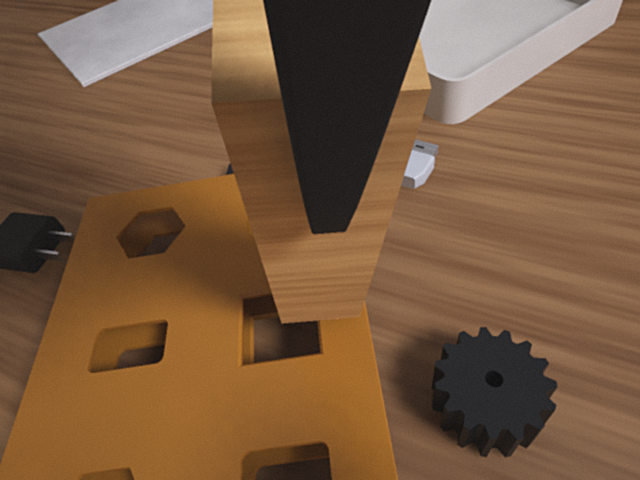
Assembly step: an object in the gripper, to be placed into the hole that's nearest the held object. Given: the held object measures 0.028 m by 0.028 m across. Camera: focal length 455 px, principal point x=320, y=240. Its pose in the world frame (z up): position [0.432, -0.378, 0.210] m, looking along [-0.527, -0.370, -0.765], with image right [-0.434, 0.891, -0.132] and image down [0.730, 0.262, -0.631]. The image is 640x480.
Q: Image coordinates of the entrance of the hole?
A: x=278, y=322

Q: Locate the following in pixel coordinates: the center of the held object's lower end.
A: x=317, y=283

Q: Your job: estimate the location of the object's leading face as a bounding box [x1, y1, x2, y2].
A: [278, 245, 359, 323]

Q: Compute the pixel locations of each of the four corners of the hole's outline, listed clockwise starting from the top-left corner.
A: x=242, y=296, x=313, y=285, x=320, y=351, x=240, y=363

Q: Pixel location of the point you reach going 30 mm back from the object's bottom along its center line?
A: x=317, y=252

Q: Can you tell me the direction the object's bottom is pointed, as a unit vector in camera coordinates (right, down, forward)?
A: [0.00, 0.41, 0.91]

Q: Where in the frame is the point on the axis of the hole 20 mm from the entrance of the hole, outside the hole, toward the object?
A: x=266, y=293

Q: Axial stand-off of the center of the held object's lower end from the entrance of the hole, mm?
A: 6.7 mm

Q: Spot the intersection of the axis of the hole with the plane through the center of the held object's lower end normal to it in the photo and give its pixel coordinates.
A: x=275, y=313

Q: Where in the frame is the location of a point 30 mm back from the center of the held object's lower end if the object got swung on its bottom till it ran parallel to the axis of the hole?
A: x=304, y=230

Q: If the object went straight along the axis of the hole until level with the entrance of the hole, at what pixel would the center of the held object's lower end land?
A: x=320, y=292

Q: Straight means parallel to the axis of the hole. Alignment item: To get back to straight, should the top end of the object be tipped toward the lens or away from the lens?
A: The top end should be tipped 17° away from the lens.

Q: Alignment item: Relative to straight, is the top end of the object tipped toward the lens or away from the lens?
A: The top end is tipped 17° toward the lens.

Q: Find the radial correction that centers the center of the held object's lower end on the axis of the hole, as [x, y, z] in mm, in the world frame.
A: [17.2, -8.7, 0.0]

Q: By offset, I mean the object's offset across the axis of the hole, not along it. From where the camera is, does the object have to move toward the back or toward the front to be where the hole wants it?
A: front

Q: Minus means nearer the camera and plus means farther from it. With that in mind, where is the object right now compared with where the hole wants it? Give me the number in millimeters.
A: +6.7 mm

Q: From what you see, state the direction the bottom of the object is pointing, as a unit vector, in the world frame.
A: [-0.18, -0.23, -0.96]

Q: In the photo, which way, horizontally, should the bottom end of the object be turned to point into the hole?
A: Right

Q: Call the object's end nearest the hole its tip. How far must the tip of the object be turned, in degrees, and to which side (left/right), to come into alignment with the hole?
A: 3 degrees, right
